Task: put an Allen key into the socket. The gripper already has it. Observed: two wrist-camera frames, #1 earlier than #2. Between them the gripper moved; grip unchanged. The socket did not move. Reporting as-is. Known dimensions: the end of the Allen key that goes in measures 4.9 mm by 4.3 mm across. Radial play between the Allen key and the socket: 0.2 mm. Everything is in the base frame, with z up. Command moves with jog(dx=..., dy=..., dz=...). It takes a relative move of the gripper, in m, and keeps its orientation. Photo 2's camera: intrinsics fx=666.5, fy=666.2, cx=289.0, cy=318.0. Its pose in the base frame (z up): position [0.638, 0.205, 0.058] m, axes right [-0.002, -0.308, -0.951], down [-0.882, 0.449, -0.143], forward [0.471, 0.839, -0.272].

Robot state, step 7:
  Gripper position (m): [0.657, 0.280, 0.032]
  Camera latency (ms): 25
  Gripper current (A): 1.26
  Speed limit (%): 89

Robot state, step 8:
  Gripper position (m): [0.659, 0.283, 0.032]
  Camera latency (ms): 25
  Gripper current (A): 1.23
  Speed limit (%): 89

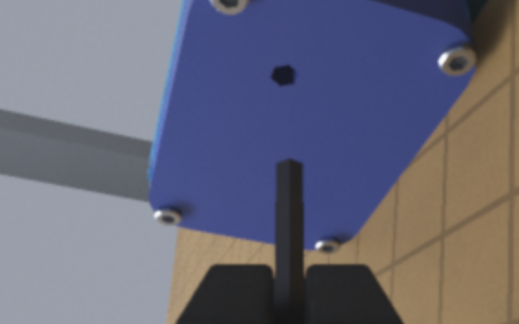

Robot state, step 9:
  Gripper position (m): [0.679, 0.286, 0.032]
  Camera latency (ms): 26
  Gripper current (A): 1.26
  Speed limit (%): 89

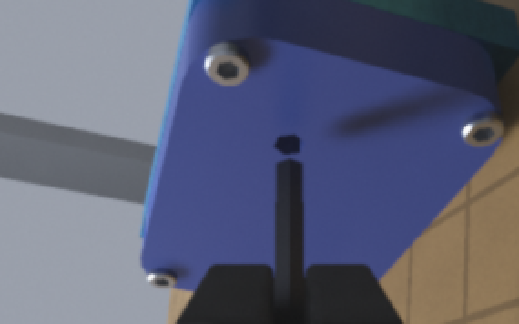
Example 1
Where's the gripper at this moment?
[0.679, 0.286, 0.032]
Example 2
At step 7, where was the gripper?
[0.657, 0.280, 0.032]
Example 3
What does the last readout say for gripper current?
1.26 A
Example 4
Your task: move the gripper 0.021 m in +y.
jog(dx=0.000, dy=0.021, dz=0.000)
